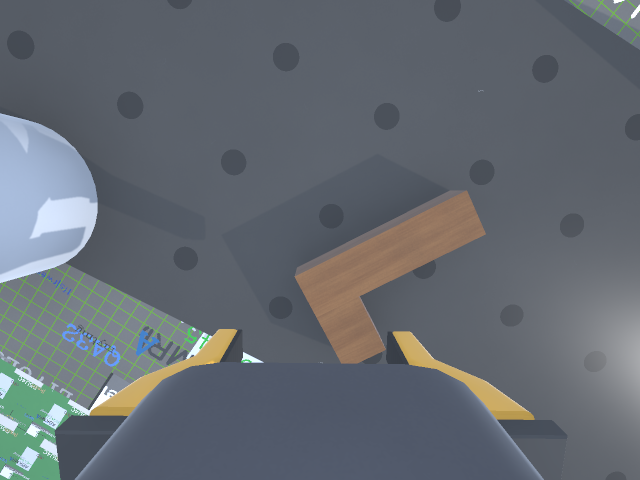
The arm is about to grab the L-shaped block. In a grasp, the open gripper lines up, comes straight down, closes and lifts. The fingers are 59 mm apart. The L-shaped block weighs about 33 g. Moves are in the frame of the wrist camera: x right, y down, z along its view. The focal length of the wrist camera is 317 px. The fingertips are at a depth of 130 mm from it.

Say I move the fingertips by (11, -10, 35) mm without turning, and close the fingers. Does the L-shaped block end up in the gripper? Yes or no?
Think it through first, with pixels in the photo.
Open fingertips: (281, 302) and (394, 304)
Their height above the table: 10 mm
Way in: clear.
The fingers overlap it by 9 mm from their tips.
Width at the pads: 32 mm
Once gripped, the pads press on it about 10° from head-on.
Weight: about 33 g
Center of mass: (375, 271), 26 mm horizontally from the middle of where it's gripped
The pads can hold that.
Answer: Yes
